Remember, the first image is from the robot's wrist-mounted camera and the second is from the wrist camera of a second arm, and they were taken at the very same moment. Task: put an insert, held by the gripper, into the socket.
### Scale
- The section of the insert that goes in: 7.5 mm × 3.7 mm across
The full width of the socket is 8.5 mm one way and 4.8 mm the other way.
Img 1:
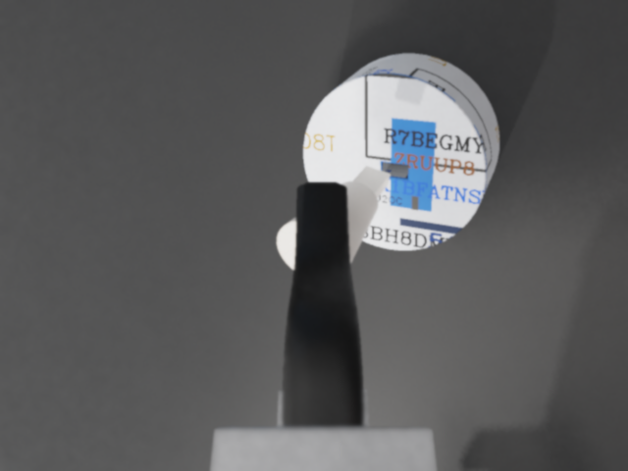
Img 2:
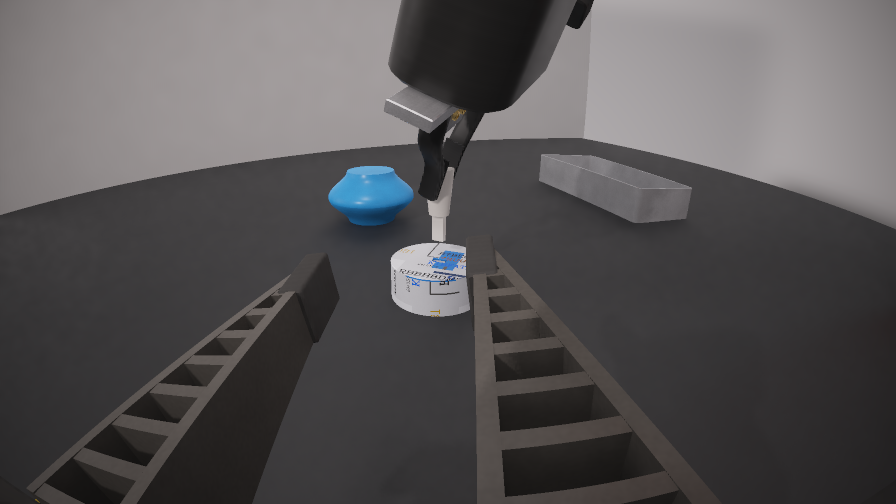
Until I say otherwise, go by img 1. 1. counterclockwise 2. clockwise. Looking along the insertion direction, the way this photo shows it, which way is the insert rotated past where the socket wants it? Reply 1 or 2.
2

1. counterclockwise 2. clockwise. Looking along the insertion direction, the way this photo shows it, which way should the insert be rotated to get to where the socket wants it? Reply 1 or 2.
1

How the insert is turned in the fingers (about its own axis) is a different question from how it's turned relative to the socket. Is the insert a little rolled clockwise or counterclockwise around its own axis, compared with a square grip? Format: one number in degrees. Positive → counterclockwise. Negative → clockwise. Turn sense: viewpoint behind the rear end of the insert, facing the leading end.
-1

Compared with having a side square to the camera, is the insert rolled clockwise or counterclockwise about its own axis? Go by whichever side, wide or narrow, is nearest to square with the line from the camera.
counterclockwise

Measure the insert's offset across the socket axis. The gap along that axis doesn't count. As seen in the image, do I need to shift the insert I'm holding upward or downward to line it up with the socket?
downward

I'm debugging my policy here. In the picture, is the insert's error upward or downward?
Upward
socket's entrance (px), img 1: (394,171)
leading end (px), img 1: (377,175)
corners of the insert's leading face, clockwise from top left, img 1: (366,165), (390,173), (388,184), (364,176)
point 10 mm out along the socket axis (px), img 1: (384,184)
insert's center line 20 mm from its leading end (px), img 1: (351,205)
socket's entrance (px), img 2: (439,260)
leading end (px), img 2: (438,240)
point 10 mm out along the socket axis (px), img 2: (439,245)
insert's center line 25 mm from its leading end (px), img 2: (439,200)
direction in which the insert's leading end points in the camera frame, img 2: [-0.01, 0.93, 0.38]
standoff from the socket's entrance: 11.9 mm
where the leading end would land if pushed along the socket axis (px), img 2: (438,257)
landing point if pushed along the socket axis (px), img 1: (389,159)
